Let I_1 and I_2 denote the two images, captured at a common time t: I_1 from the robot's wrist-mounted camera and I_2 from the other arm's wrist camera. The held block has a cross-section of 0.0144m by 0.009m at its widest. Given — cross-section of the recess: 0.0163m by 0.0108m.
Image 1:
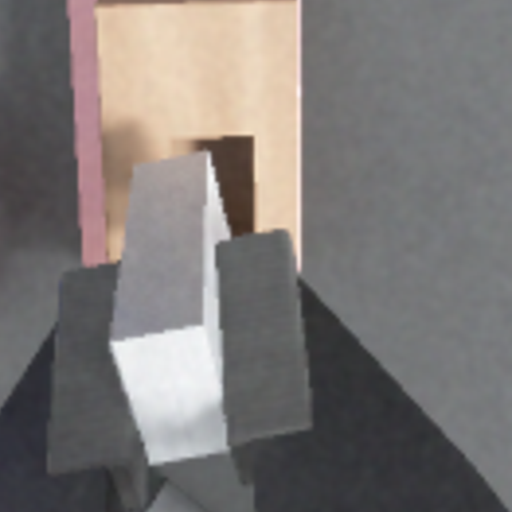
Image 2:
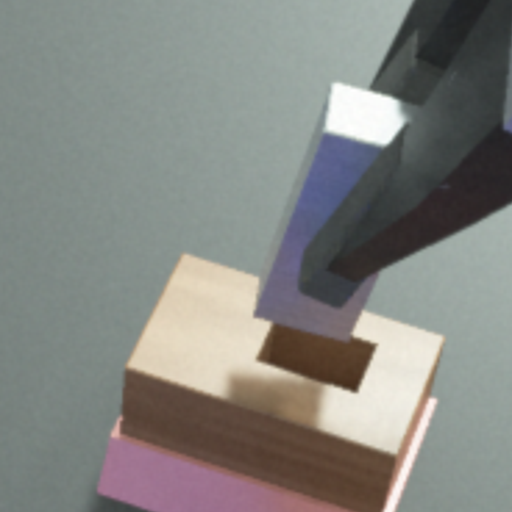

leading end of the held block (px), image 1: x=184, y=209
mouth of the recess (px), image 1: x=213, y=197
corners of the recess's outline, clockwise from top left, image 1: x=169, y=137, x=254, y=135, x=256, y=255, x=173, y=256
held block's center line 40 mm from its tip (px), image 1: x=174, y=398
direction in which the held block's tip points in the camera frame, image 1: [0.04, -0.42, 0.90]
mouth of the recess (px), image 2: x=316, y=352
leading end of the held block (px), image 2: x=303, y=307
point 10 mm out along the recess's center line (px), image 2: x=325, y=308
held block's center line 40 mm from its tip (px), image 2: x=381, y=120
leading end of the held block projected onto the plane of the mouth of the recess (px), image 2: x=294, y=362
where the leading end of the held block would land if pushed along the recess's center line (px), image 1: x=187, y=179

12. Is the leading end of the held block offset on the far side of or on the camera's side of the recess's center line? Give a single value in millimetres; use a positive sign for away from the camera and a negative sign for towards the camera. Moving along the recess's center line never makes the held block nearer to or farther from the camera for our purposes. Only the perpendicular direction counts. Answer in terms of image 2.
-3

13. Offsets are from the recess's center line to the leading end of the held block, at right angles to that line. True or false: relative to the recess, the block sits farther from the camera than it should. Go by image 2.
False

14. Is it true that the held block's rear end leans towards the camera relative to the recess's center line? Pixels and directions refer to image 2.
yes

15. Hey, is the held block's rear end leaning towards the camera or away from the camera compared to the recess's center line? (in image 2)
towards

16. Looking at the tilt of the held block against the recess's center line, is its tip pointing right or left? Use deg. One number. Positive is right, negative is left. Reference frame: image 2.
-8

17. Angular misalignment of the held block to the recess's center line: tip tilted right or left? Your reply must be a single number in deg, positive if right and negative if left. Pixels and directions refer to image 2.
-8

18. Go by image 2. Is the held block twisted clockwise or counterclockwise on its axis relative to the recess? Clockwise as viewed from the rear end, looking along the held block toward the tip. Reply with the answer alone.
counterclockwise

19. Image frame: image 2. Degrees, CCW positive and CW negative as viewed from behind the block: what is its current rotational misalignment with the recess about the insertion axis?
12°

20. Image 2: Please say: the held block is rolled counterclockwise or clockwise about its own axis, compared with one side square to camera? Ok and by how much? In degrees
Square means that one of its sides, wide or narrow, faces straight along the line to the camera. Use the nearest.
counterclockwise, 10 deg
